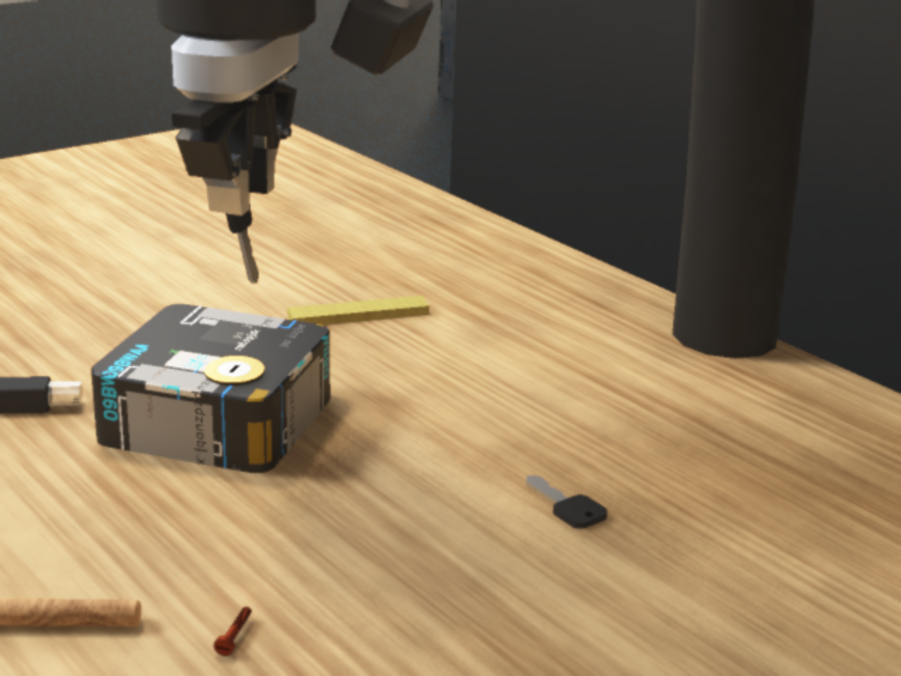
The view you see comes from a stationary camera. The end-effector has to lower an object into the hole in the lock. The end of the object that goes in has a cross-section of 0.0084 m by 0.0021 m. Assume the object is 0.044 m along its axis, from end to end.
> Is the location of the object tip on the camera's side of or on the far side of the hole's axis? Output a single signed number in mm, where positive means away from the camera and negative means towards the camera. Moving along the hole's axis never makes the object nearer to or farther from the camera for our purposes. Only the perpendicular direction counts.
3
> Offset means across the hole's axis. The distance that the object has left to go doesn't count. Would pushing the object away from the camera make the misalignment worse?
Yes
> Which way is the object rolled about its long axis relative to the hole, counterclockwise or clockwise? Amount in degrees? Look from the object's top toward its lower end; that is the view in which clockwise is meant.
Unclear from this view: somewhere between 10° clockwise and 25° counterclockwise. A closer look or another angle would help.
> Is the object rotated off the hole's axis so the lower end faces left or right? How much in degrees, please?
Right, 11°
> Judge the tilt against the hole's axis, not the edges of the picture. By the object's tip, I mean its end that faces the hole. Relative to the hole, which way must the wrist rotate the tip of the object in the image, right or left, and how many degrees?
Left, 11 degrees
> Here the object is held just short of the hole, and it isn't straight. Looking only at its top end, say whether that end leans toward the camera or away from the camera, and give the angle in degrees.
Away from the camera, 8°
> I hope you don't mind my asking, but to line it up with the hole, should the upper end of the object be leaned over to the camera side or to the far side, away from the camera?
Camera side
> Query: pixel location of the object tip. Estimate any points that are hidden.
[255, 283]
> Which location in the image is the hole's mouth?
[234, 368]
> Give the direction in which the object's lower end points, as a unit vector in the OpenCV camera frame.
[0.18, 0.93, 0.31]
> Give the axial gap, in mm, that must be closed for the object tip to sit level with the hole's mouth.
40 mm
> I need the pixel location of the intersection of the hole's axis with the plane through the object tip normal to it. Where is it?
[231, 286]
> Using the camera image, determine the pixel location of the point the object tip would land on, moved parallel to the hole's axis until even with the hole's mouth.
[257, 364]
